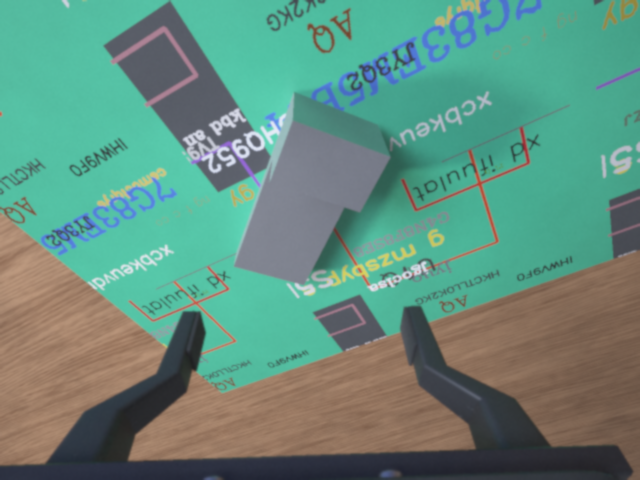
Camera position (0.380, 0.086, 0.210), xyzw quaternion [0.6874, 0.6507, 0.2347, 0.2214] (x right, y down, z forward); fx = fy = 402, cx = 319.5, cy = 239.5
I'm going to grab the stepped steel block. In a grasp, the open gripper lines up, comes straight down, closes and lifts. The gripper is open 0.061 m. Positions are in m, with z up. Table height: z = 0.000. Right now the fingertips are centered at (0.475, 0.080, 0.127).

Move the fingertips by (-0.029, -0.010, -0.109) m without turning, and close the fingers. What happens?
It slips out as the fingers close.
